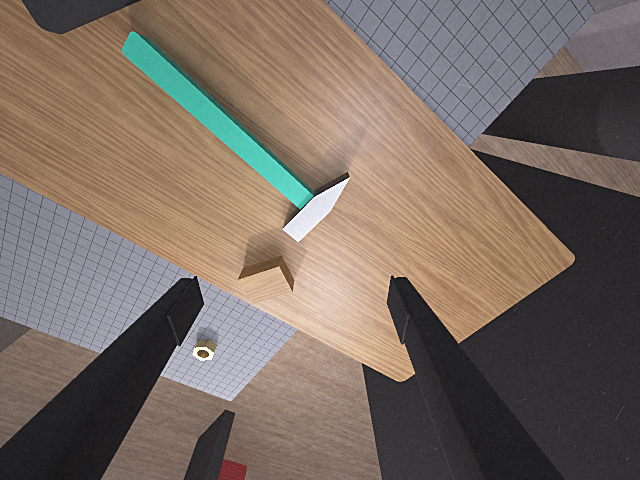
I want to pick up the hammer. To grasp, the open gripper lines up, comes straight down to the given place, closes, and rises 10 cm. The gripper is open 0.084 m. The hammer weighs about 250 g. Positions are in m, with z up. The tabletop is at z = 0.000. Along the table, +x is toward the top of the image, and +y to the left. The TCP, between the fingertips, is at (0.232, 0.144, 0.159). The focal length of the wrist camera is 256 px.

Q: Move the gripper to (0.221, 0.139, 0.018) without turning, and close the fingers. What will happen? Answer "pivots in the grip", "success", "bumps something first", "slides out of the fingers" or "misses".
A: success

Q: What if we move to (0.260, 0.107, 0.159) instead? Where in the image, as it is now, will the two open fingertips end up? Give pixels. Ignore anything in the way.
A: (280, 231) and (491, 231)

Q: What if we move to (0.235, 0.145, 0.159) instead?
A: (197, 284) and (387, 283)

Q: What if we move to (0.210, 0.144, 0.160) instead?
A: (209, 328) and (383, 327)

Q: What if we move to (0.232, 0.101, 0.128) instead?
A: (302, 254) and (452, 253)
